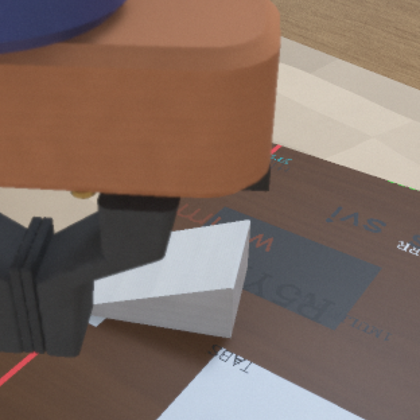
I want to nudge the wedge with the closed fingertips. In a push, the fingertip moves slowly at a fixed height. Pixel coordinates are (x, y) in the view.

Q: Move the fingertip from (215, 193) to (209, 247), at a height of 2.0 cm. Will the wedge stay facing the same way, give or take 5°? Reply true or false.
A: false
